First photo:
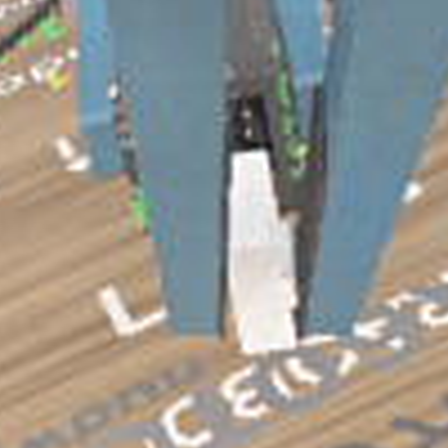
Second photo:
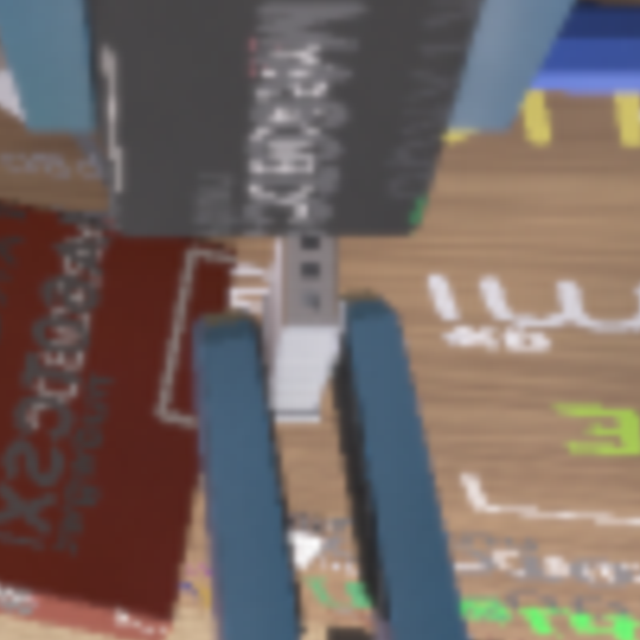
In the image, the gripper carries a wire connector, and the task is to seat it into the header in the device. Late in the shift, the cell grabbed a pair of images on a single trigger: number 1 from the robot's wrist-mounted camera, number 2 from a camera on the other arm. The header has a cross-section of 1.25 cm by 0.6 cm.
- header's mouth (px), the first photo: (249, 137)
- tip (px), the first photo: (251, 195)
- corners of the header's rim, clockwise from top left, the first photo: (222, 101), (264, 93), (276, 172), (236, 179)
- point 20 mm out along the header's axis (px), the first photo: (258, 200)
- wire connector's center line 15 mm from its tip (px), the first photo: (256, 254)
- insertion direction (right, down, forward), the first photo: [-0.01, -0.53, 0.85]
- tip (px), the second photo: (310, 271)
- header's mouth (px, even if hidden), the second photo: (334, 128)
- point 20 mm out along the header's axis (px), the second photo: (318, 228)
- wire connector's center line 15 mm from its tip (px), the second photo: (297, 327)
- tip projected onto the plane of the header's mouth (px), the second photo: (328, 157)
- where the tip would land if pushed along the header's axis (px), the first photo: (242, 120)
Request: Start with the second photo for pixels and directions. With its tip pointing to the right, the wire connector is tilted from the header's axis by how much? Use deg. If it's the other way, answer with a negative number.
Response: +1
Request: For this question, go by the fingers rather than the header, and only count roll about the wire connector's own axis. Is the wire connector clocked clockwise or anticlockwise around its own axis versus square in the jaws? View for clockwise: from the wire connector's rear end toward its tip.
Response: anticlockwise
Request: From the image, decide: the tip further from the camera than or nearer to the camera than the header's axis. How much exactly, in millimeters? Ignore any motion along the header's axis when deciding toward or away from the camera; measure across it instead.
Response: nearer, 2.8 mm
